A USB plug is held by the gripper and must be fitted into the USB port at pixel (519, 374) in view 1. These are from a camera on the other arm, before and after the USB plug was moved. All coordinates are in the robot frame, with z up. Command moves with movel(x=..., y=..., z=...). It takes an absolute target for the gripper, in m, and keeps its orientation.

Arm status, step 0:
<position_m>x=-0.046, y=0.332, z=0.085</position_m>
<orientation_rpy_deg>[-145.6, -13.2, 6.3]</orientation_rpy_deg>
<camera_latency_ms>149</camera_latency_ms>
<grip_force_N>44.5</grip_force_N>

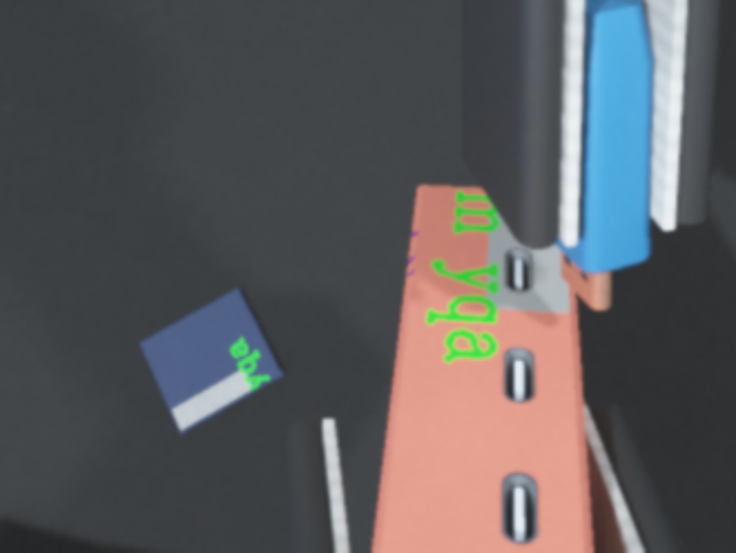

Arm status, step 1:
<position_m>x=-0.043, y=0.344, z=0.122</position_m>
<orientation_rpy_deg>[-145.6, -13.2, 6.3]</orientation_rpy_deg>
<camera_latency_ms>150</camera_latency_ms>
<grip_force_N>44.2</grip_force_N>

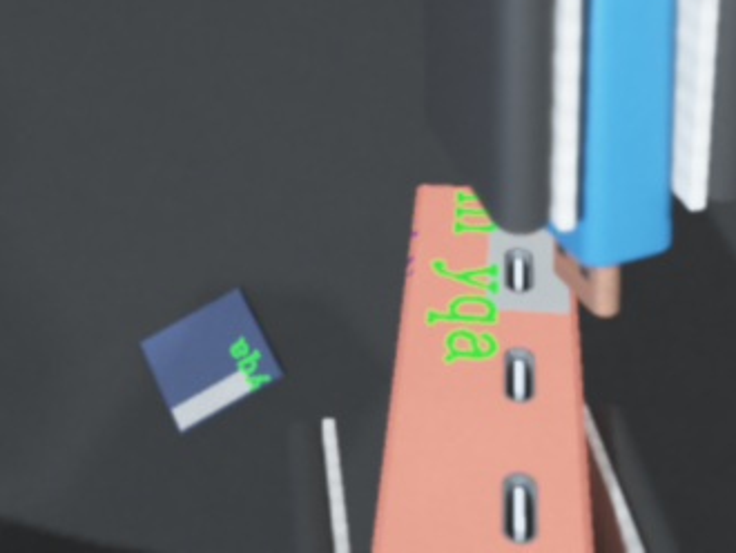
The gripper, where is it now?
x=-0.043, y=0.344, z=0.122
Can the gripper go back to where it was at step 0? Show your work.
Now at x=-0.043, y=0.344, z=0.122
Move by x=-0.003, y=-0.012, z=-0.037
x: -0.043 - 0.003 = -0.046
y: 0.344 - 0.012 = 0.332
z: 0.122 - 0.037 = 0.085
Final answer: movel(x=-0.046, y=0.332, z=0.085)
